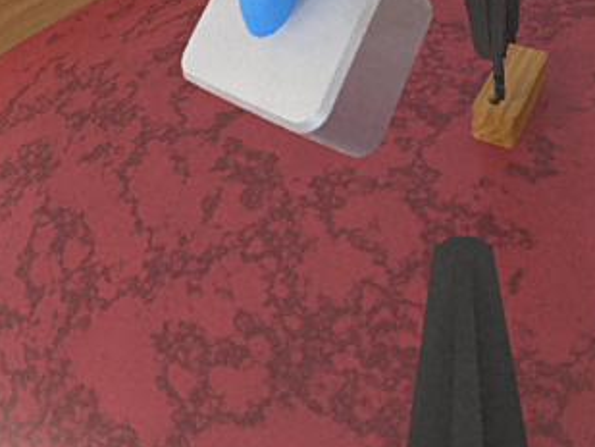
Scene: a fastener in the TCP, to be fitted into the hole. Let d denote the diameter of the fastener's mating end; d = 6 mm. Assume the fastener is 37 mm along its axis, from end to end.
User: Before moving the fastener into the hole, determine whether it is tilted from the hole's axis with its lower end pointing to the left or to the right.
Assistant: Right

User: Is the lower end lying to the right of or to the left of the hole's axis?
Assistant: Right

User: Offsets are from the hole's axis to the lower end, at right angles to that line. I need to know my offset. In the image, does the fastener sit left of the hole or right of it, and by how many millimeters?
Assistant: Right of it, 2 mm

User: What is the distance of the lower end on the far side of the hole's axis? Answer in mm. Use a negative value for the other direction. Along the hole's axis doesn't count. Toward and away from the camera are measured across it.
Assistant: -5

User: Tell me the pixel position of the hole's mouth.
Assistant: (495, 99)

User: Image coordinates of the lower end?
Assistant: (499, 98)

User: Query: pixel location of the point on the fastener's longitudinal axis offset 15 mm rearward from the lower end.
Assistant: (498, 76)

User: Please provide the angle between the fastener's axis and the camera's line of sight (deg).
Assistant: 49

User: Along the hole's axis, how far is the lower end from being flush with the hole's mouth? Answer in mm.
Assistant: 5 mm

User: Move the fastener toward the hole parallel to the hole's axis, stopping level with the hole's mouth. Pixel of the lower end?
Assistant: (499, 105)
